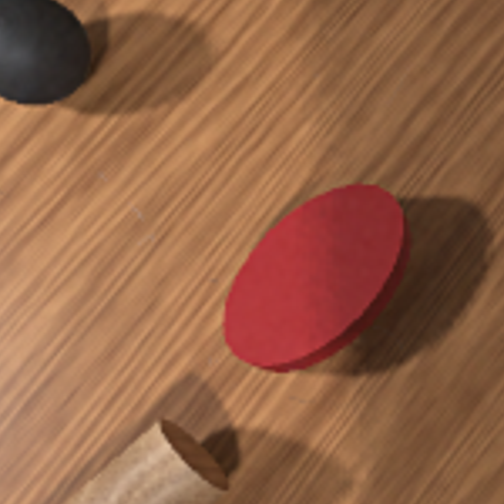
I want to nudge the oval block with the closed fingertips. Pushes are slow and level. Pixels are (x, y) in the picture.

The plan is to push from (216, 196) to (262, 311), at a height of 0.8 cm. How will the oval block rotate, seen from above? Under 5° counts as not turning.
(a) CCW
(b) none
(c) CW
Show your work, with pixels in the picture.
In the picture, it goes mostly down.
The center of mass is at (320, 278).
The push's line passes left of the center of mass.
Pushing down, left of the center of mass, turns it counterclockwise.
Answer: a
